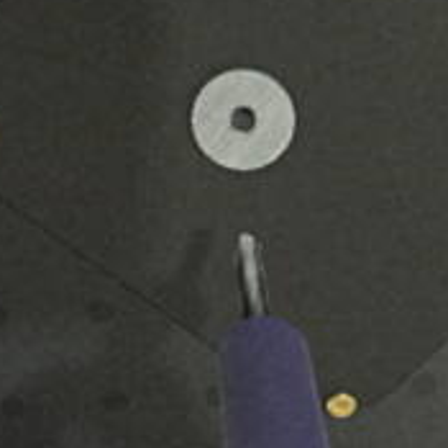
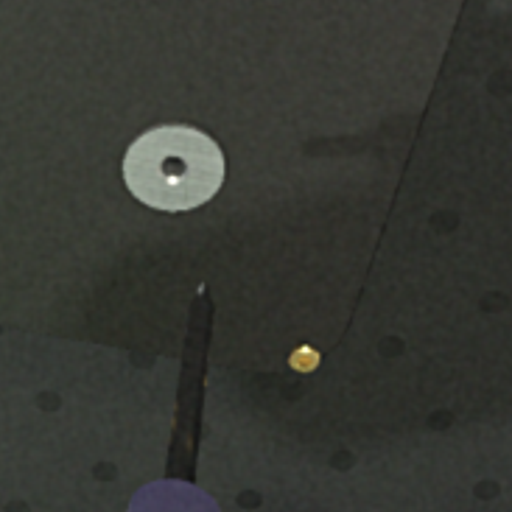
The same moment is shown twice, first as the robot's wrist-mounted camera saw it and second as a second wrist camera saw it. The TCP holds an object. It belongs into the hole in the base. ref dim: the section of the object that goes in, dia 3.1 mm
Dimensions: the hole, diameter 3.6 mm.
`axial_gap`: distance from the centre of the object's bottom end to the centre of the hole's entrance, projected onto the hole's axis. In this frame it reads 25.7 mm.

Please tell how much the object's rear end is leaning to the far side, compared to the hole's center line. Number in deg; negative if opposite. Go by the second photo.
0
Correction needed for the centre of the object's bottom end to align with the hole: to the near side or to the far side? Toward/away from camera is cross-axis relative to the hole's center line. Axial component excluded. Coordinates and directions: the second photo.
Far side
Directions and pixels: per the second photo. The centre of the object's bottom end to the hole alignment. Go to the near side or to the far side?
Far side
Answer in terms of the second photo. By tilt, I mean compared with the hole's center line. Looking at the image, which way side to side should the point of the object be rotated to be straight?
Left
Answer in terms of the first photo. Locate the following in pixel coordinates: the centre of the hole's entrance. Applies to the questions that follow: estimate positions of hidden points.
(243, 121)
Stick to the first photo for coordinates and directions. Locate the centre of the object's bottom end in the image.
(244, 234)
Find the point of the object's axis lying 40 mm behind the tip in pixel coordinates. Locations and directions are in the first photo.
(267, 387)
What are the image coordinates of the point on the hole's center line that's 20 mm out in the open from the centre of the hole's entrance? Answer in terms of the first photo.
(243, 187)
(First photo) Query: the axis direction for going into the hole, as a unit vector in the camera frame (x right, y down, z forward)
[-0.03, -0.64, 0.77]
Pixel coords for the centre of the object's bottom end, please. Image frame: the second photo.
(205, 283)
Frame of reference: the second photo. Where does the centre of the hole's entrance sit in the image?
(173, 169)
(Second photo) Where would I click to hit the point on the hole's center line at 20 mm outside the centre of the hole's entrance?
(178, 263)
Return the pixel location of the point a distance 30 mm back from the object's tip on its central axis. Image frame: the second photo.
(179, 482)
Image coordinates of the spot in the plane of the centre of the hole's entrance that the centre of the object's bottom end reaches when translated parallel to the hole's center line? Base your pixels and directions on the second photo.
(196, 159)
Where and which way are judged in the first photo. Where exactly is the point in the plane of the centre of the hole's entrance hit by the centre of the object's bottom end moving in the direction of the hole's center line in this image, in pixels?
(244, 145)
